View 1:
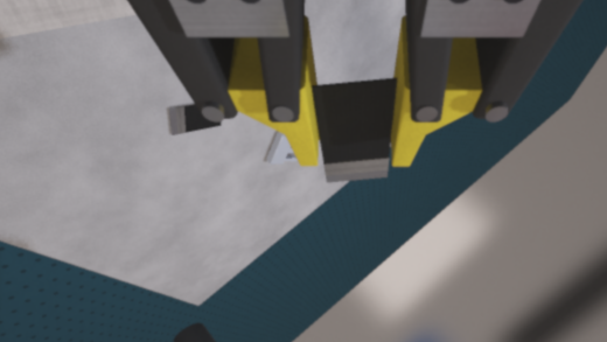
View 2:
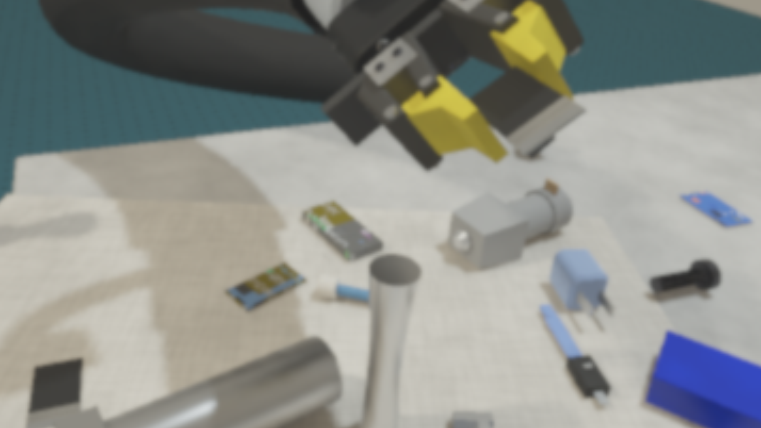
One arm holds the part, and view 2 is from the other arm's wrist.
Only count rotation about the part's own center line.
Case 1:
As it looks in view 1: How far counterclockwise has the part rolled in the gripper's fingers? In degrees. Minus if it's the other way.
6

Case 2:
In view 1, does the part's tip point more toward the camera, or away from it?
away
